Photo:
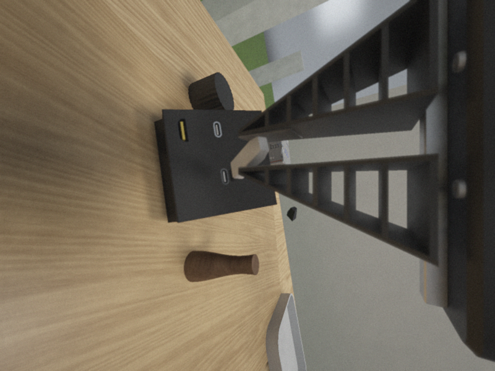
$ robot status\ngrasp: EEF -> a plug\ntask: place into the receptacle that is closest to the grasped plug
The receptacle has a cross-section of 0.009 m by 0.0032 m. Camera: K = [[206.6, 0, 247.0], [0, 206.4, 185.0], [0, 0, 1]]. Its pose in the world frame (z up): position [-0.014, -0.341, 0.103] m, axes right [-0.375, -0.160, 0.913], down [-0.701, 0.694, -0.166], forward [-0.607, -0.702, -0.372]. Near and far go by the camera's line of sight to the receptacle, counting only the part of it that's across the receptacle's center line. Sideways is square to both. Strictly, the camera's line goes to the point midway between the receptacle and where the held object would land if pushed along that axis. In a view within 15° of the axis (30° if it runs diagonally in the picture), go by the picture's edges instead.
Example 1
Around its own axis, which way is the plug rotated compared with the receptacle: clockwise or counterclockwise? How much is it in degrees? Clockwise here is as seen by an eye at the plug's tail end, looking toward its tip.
clockwise, 7 degrees
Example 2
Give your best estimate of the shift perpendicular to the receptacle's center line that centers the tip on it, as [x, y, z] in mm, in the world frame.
[1.6, 0.1, -1.2]
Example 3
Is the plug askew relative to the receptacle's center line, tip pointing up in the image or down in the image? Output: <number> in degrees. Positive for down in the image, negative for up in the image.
10
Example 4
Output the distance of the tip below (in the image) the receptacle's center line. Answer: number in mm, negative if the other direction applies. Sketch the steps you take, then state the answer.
Tip at [231, 175], receptacle at [224, 176]
Gap along the axis ≈ 9.0 mm
Pushed straight in, it lands at [227, 177]
Its miss has a component of 2.5 px down in the image
Scale that way ≈ 1.54 px/mm
Offset = 2.5 / 1.54 = 1.6 mm
Answer: 1.6
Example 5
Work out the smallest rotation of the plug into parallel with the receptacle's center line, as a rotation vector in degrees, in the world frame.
[-15, 0, 11]
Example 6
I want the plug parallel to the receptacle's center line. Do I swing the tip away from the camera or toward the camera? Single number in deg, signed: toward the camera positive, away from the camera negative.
-16
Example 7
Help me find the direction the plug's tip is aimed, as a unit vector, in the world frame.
[-0.57, -0.22, -0.79]
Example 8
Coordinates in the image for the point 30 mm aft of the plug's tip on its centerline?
[256, 150]
